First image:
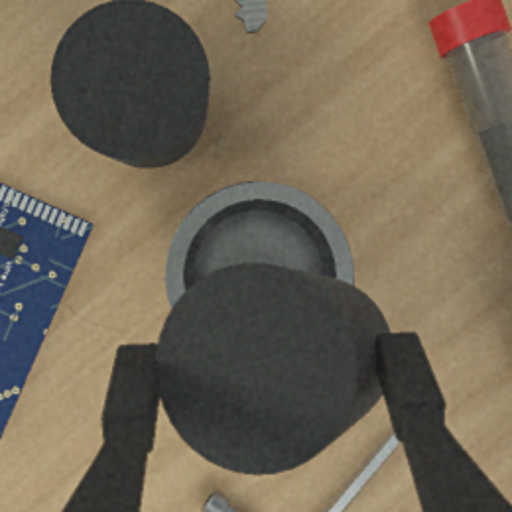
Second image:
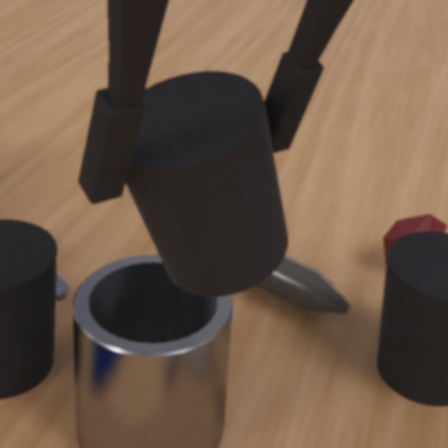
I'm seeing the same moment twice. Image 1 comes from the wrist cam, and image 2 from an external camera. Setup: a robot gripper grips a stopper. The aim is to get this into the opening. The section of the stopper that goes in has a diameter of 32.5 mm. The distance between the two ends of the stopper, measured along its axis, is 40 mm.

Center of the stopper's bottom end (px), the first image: [318, 353]
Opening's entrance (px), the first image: [259, 276]
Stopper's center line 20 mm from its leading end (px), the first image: [288, 360]
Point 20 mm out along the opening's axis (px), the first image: [261, 276]
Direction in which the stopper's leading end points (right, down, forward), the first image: [0.32, -0.04, 0.95]
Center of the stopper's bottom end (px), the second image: [226, 247]
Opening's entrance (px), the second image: [153, 299]
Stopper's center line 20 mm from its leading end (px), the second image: [206, 185]
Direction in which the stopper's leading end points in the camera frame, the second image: [0.22, 0.80, 0.56]
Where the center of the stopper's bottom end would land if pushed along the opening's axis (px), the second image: [221, 320]
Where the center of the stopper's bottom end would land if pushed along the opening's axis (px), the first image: [311, 346]

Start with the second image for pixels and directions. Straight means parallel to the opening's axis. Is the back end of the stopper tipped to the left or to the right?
left

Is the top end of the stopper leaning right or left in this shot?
Left.

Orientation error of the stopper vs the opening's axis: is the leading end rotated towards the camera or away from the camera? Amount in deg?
10° away

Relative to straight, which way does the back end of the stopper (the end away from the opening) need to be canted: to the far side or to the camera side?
Far side

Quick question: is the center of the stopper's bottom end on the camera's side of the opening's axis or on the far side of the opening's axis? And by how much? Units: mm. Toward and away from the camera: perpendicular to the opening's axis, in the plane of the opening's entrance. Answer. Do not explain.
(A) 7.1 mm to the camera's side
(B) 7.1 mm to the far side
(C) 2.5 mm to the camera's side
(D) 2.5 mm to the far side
A

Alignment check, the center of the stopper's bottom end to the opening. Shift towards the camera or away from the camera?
Away

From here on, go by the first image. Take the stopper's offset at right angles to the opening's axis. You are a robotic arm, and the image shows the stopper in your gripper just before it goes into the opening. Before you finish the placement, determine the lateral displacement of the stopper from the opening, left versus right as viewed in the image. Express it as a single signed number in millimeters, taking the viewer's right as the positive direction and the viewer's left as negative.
+11.1 mm
